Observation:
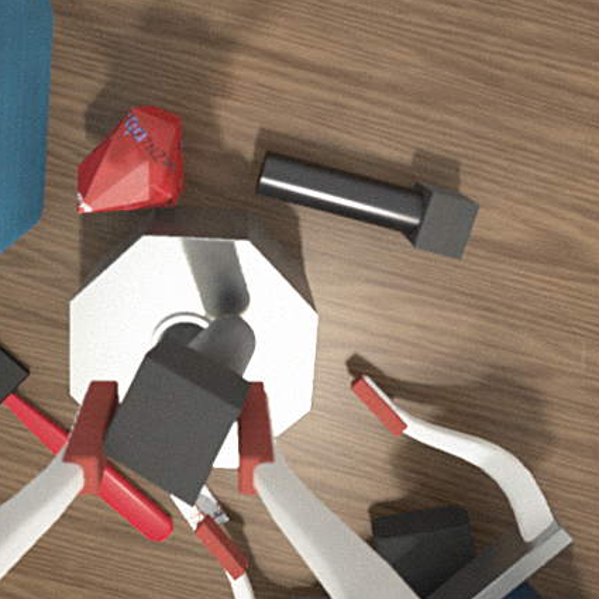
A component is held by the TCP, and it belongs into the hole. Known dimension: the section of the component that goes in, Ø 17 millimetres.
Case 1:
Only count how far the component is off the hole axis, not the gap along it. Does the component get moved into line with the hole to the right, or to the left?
left

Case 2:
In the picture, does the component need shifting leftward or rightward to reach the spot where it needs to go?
It needs shifting leftward.

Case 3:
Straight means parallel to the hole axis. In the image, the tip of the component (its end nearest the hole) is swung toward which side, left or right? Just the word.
right

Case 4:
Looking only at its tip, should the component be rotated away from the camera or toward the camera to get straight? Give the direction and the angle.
Toward the camera, 13°

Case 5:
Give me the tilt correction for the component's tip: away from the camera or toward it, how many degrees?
Toward the camera, 13°

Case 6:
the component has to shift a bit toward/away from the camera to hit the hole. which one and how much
away, 10.0 mm

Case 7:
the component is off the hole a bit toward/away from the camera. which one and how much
toward, 10.0 mm

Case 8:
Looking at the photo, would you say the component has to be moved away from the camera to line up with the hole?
Yes
